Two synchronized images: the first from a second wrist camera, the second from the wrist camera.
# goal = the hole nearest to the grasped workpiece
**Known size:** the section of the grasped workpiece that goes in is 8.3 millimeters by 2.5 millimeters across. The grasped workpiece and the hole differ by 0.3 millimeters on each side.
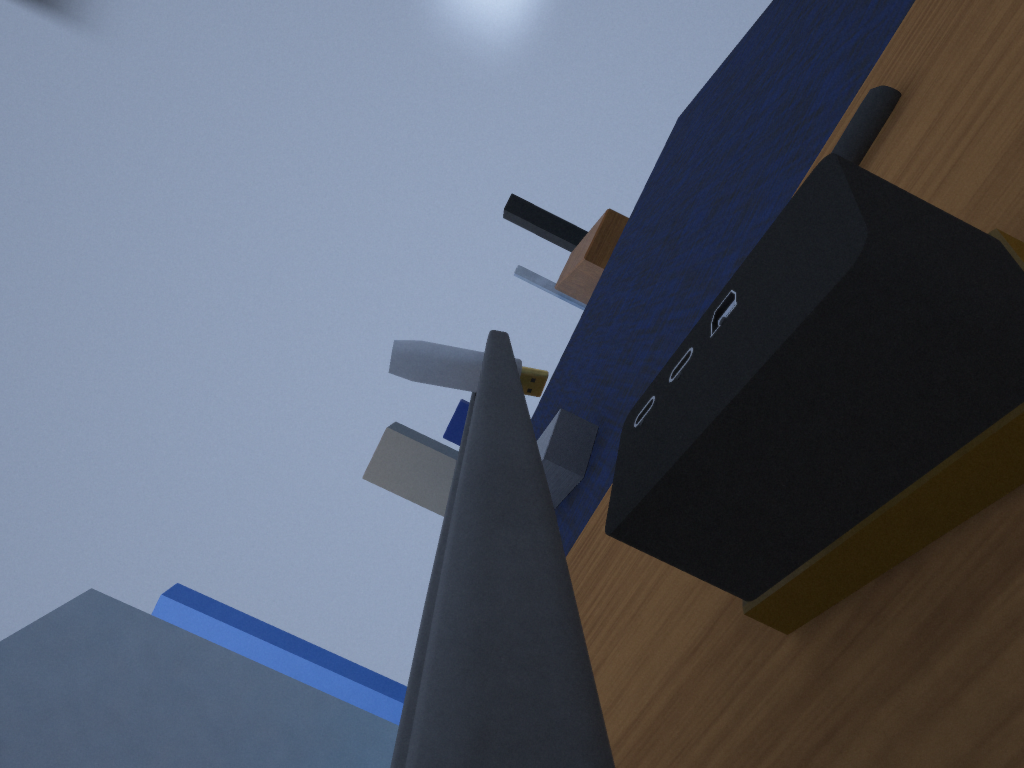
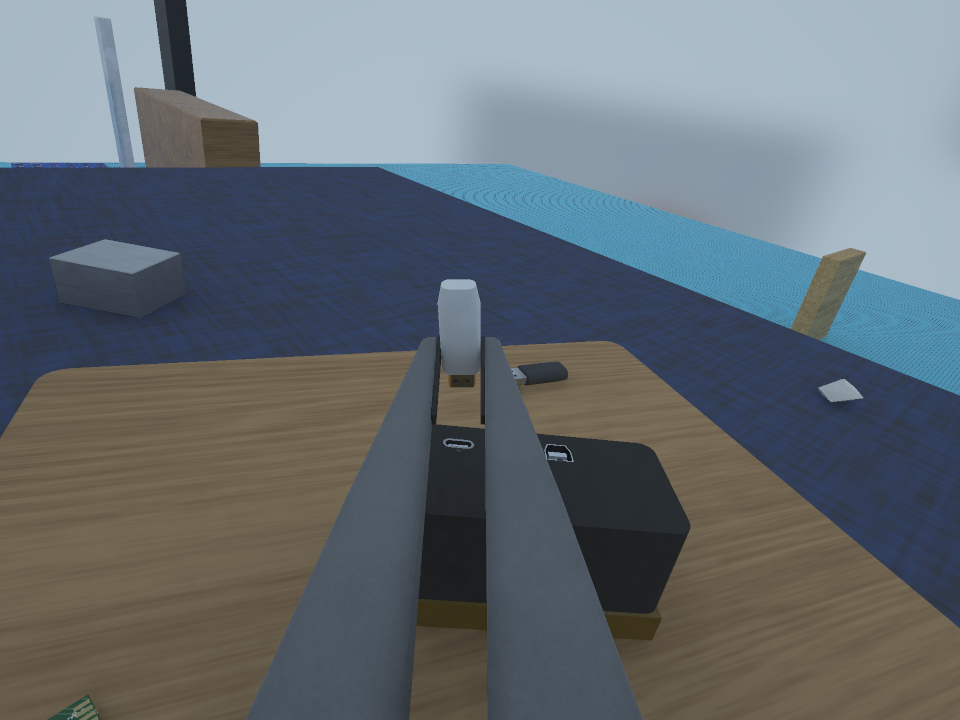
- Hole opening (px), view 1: (644, 411)
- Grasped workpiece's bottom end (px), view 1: (544, 384)
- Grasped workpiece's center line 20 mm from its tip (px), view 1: (464, 369)
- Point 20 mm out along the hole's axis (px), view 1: (574, 377)
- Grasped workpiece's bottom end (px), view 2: (461, 385)
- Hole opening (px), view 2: (458, 443)
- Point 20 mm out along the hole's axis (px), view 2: (465, 394)
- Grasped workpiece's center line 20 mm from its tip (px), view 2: (460, 336)
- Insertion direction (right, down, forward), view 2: [-0.13, 0.87, 0.47]
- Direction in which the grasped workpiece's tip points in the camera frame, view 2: [0.00, 0.73, 0.69]
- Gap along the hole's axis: 26.5 mm
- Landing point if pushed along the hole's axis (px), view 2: (452, 453)
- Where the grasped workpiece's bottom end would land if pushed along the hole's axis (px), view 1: (638, 430)
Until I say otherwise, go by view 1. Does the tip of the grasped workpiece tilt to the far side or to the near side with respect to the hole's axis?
Far side
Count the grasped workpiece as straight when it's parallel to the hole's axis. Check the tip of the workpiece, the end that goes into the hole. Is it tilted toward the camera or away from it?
Away from it
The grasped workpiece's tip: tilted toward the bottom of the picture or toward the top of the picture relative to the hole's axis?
Up
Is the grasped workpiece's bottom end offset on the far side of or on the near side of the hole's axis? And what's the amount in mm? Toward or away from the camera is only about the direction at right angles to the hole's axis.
3.1 mm to the near side
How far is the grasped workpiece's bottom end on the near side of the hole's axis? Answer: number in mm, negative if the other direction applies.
+3.1
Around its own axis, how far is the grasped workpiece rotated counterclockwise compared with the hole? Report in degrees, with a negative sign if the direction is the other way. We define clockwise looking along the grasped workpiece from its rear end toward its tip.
0
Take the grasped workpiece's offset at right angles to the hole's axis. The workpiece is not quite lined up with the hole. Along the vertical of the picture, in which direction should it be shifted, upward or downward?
Upward
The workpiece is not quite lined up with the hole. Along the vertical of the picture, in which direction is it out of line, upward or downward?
Downward
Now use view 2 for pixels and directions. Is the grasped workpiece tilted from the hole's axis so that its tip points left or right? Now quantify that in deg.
7° right
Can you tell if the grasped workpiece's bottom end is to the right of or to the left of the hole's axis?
Left
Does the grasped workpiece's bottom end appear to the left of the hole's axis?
Yes
